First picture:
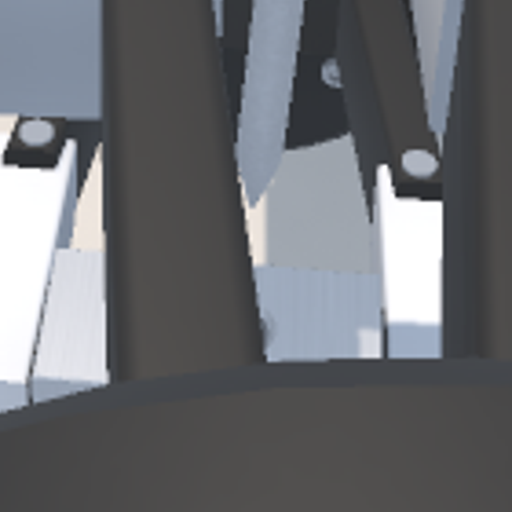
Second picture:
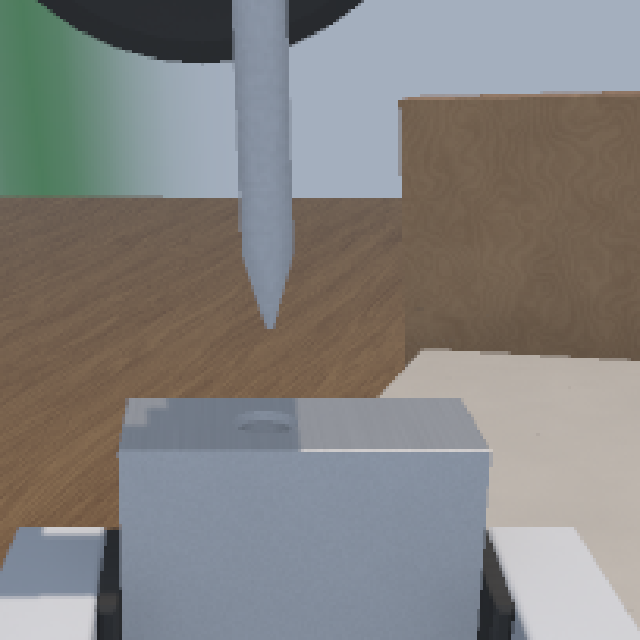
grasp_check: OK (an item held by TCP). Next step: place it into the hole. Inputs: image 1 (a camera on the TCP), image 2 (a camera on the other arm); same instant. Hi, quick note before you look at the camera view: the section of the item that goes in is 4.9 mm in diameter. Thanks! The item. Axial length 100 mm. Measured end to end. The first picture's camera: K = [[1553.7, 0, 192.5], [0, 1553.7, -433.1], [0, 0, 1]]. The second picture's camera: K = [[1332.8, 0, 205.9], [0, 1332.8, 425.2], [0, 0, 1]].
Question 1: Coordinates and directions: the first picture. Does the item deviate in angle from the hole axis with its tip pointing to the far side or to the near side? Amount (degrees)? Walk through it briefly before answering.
If it were straight, the item would be seen about 41° from end-on
It's seen about 41° from end-on
Its tail end leans 41 - 41 = 0°
=> 0°
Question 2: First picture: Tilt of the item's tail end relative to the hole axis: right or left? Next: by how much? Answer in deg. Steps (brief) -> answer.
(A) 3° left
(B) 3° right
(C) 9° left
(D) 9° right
Tip at (252, 205)
20 mm back along its center line: (270, 66)
If it were straight, that would be at (261, 64)
The difference has a component of 9.4 px right
At about 9.93 px/mm, that's 9.4 / 9.93 = 0.9 mm
Its tail end leans asin(0.9 / 20) = 3° that way, so its tip points left
=> B
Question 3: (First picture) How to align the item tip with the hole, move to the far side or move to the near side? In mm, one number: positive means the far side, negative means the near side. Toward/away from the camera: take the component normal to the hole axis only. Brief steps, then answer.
The first picture: tip at (252, 205), hole at (244, 327)
The second picture: tip at (269, 328), hole at (265, 422)
Let g be the gap along the axis, d the offset away from the first picture's camera, and s the offset to the right in the first picture
s ≈ -0.1 mm
In the first picture it looks 11.7 mm out along the axis: 0.61 g + 0.79 d = 11.7
In the second picture it looks 8.9 mm out along the axis: 0.94 g - 0.34 d - 0.01 s = 8.9
Solving: g = 11.6 mm, d = 5.9 mm
=> -5.9
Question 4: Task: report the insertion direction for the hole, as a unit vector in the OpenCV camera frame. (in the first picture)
[-0.03, 0.89, 0.45]
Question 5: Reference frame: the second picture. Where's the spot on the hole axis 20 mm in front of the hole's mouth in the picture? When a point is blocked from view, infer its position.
(268, 229)
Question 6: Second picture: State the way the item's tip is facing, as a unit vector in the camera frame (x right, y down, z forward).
[0.05, 0.94, 0.33]
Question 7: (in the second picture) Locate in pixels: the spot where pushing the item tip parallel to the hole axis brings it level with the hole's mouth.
(268, 442)
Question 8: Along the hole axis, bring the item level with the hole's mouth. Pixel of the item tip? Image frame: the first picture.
(247, 279)
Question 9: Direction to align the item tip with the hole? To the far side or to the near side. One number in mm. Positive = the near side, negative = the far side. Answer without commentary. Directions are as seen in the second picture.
-5.9
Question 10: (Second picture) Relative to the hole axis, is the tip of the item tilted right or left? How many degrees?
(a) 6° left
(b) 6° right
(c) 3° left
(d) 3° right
d
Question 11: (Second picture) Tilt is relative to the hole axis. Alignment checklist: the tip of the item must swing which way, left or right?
left
